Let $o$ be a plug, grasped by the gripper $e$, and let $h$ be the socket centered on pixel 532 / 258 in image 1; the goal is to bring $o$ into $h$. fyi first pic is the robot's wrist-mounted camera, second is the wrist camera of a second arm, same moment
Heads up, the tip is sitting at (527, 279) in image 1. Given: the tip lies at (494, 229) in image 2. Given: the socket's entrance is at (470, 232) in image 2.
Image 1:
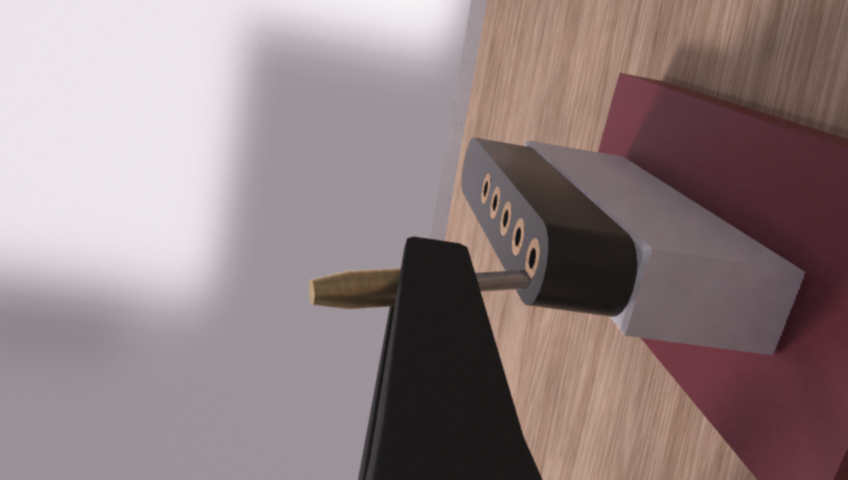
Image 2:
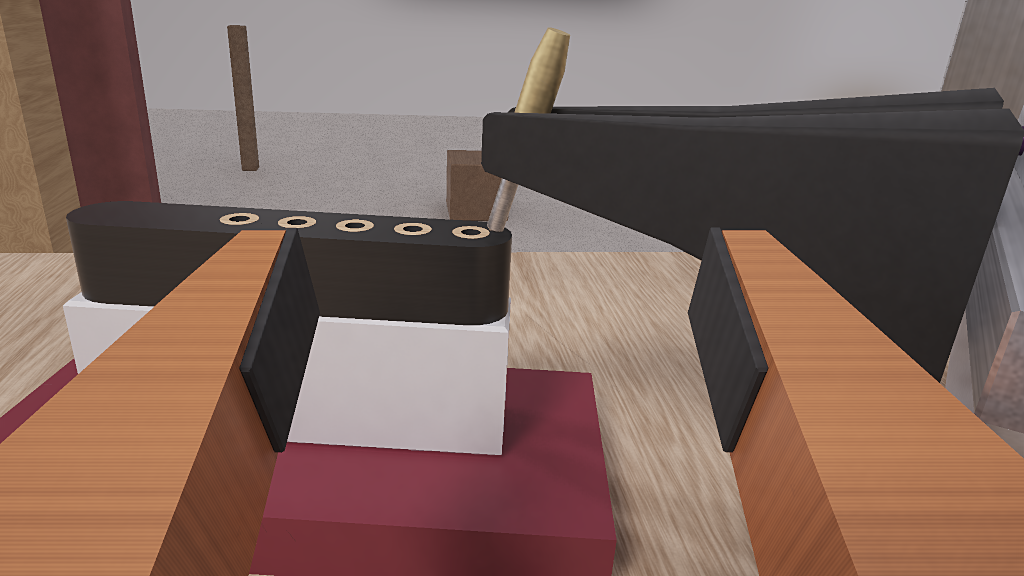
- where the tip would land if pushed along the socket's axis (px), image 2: (494, 237)
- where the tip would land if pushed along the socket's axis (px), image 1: (535, 280)
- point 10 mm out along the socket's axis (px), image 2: (472, 191)
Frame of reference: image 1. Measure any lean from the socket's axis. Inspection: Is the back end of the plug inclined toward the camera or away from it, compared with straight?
The back end is inclined 12° toward the camera.
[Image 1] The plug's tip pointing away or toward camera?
away
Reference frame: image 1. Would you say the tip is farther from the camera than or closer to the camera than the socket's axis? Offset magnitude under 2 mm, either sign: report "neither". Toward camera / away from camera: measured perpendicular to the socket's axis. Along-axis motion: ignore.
closer
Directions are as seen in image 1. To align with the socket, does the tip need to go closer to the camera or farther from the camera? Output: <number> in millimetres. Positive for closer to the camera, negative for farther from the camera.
-4.4
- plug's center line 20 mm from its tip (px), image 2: (520, 150)
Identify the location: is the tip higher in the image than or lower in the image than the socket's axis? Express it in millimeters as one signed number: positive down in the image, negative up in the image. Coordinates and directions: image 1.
4.6
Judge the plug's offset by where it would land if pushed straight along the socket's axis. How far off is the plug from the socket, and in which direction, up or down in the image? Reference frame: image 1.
4.6 mm down
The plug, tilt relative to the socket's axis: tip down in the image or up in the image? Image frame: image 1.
up
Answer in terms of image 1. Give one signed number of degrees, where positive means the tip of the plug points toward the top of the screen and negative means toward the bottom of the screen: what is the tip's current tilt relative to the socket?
10
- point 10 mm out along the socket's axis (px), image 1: (488, 251)
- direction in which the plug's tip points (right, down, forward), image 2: [-0.29, 0.83, 0.47]
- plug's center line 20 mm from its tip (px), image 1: (439, 284)
